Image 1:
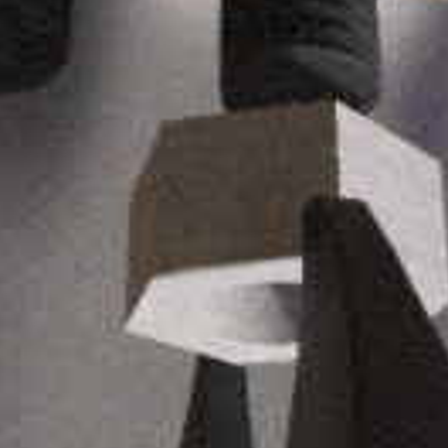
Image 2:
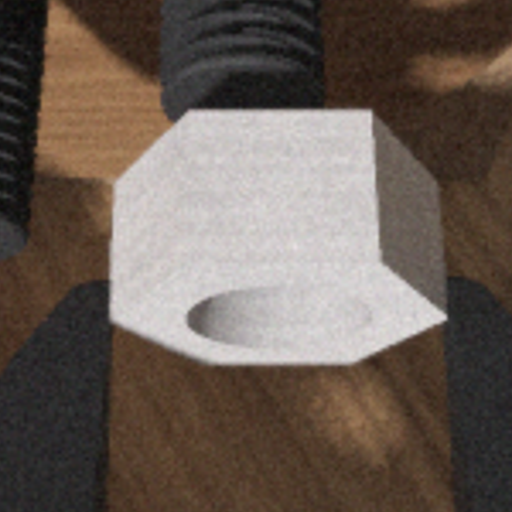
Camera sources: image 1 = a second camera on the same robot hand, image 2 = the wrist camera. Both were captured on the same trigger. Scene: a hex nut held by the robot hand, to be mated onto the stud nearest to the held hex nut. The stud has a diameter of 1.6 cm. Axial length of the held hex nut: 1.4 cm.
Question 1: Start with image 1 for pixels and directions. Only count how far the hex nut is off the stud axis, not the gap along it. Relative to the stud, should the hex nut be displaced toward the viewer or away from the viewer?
Toward the viewer
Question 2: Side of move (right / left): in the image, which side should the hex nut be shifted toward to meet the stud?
Right
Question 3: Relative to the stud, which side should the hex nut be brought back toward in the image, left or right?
Right
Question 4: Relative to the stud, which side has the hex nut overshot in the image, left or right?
Left
